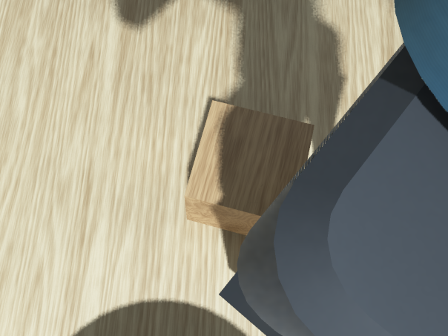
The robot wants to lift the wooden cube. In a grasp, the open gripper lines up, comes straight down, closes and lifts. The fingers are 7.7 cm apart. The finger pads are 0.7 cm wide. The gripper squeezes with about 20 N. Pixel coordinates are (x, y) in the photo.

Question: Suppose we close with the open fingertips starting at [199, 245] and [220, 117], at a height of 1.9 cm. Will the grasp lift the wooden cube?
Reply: Yes
